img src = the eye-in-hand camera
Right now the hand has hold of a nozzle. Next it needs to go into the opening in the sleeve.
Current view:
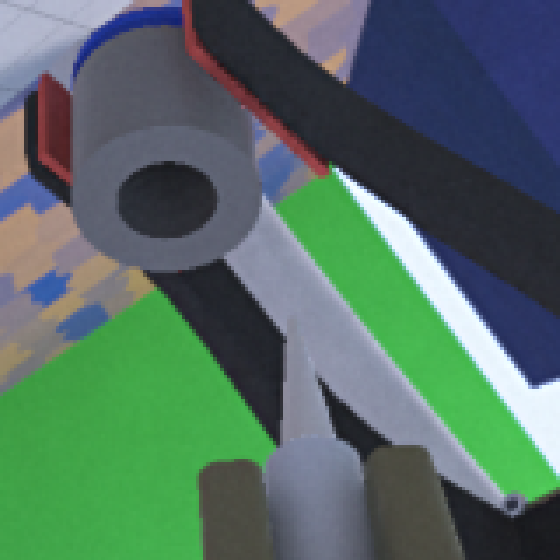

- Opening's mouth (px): [167, 201]
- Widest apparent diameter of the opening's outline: 101 px
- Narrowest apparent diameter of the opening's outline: 77 px
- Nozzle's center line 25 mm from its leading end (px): [319, 520]
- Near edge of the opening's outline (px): [162, 161]
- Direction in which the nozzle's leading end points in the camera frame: [-0.03, -0.63, 0.78]
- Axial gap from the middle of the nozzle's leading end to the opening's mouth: 21.8 mm
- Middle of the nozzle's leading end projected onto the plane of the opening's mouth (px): [272, 180]
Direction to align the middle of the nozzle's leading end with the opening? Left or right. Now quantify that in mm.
Left, 11.9 mm
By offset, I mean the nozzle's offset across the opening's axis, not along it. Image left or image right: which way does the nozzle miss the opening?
Image right
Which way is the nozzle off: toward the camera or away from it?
Toward the camera, 1.4 mm.
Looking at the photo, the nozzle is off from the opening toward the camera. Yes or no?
Yes
